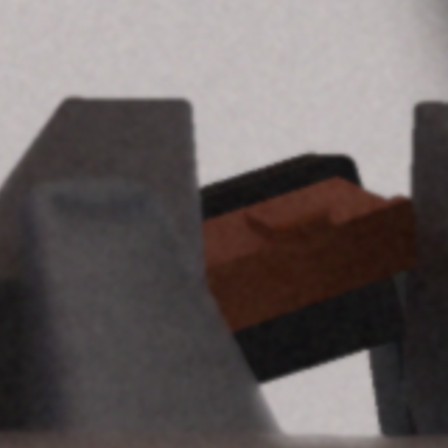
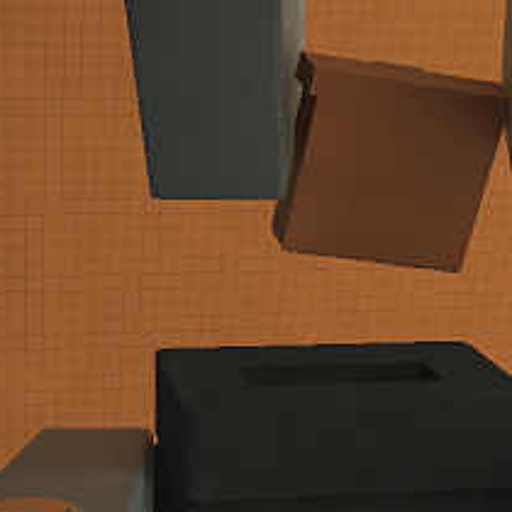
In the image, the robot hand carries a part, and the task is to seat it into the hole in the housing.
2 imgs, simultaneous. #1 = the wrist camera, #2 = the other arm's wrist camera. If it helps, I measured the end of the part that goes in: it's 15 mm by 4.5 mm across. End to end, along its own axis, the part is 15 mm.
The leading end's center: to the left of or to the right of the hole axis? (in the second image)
right
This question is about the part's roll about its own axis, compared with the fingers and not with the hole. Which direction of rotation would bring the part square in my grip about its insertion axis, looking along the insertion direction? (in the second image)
Clockwise
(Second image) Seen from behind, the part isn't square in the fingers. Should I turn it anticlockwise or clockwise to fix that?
clockwise
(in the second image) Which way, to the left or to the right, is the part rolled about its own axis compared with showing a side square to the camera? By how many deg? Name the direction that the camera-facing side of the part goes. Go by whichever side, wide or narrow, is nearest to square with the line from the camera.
20 deg right
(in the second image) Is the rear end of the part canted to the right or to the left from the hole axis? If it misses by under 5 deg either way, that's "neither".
right
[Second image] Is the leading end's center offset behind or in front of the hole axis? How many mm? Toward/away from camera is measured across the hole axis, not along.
5.6 mm behind
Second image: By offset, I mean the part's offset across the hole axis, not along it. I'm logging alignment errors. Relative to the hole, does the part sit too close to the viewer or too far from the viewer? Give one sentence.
It sits too far from the viewer.
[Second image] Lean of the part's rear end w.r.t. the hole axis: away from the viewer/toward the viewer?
toward
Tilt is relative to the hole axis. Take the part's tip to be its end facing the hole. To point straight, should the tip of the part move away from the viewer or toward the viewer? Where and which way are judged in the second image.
toward
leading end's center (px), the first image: [257, 231]
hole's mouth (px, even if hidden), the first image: [231, 291]
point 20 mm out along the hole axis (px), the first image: [255, 316]
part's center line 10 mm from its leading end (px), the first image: [295, 254]
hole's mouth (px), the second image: [338, 373]
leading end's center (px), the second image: [364, 252]
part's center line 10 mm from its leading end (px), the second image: [395, 133]
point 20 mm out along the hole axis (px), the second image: [354, 116]
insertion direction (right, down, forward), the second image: [-0.03, 0.95, 0.32]
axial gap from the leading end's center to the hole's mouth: 8.6 mm
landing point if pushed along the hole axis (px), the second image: [357, 355]
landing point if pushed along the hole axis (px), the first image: [247, 226]
